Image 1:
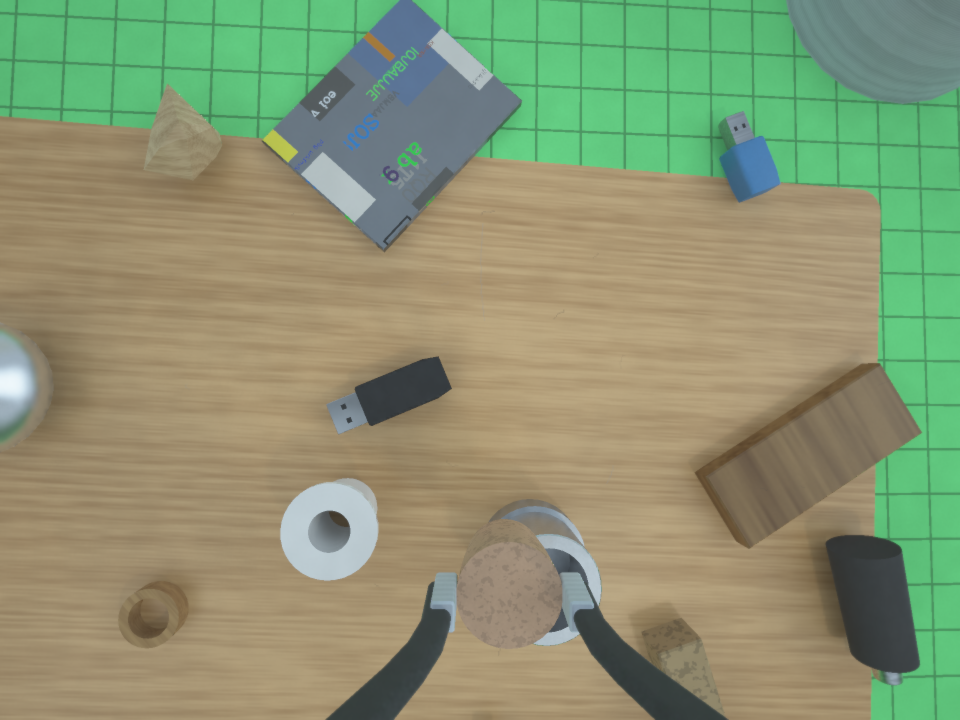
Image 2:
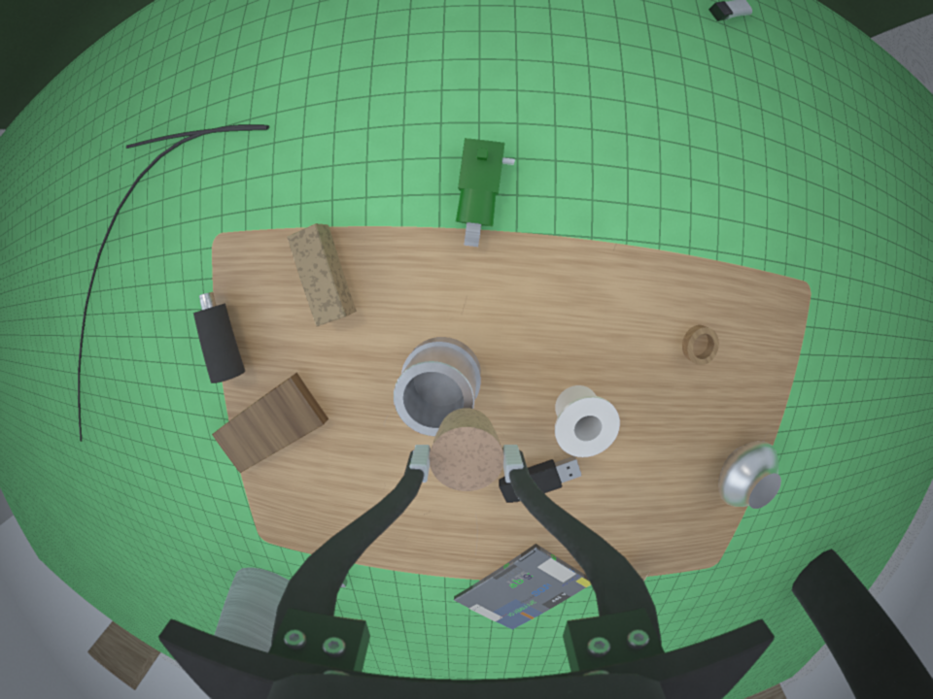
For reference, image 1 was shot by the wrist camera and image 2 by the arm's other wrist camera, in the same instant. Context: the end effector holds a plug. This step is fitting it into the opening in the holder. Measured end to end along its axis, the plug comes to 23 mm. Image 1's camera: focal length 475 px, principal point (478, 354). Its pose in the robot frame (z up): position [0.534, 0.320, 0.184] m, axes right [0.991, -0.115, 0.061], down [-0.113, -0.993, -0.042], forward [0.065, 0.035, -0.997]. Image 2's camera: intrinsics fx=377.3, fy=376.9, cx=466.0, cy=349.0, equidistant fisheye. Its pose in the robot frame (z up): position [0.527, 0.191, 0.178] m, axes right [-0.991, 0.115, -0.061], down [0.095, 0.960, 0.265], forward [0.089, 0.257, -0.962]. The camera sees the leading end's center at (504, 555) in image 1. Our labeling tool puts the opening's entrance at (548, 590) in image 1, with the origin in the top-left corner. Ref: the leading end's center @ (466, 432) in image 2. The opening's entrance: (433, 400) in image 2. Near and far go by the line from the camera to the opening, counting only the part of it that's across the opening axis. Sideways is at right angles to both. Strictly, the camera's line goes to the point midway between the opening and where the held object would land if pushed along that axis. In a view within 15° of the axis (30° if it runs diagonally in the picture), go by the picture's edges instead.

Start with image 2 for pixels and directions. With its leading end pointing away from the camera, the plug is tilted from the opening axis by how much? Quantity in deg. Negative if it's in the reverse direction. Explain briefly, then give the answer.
If it were straight, the plug would be seen about 28° from end-on
It's seen about 26° from end-on
Its rear end leans 28 - 26 = 2° towards the camera, so its leading end points away from the camera
Answer: +2
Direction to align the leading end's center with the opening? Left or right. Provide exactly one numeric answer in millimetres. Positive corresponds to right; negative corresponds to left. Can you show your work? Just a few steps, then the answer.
Leading end at (466, 432), opening at (433, 400)
Gap along the axis ≈ 4.2 mm
Pushed straight in, it lands at (467, 428)
Its miss has a component of 39.5 px right
Scale that way ≈ 2.38 px/mm
Offset = 39.5 / 2.38 = 16.6 mm
Answer: -16.6
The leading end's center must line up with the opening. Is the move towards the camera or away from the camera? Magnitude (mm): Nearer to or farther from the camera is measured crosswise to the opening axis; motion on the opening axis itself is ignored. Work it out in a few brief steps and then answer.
Image 2: leading end at (466, 432), opening at (433, 400)
Image 1: leading end at (504, 555), opening at (548, 590)
Let g be the gap along the axis, d the offset away from image 2's camera, and s the offset to the right in image 2
s ≈ 16.6 mm
In image 2 it looks 7.9 mm out along the axis: 0.42 g + 0.9 d - 0.11 s = 7.9
In image 1 it looks -13.5 mm out along the axis: 0.44 g - 0.71 d - 0.55 s = -13.5
Solving: g = 4.3 mm, d = 8.8 mm
Answer: towards, 8.8 mm
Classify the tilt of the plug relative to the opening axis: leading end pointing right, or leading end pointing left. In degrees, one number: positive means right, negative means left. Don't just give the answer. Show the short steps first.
Leading end at (466, 432)
20 mm back along its center line: (466, 456)
If it were straight, that would be at (463, 457)
The difference has a component of 2.7 px right
At about 2.72 px/mm, that's 2.7 / 2.72 = 1.0 mm
Its rear end leans asin(1.0 / 20) = 3° that way, so its leading end points left
Answer: -3
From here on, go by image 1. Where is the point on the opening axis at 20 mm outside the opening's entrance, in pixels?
(563, 623)
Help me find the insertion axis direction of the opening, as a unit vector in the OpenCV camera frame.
[-0.06, 0.04, 1.00]
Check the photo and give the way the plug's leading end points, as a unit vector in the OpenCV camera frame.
[0.00, 0.00, 1.00]
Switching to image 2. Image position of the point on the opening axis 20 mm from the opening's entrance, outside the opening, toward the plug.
(425, 421)
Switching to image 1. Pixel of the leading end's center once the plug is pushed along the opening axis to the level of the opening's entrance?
(502, 550)
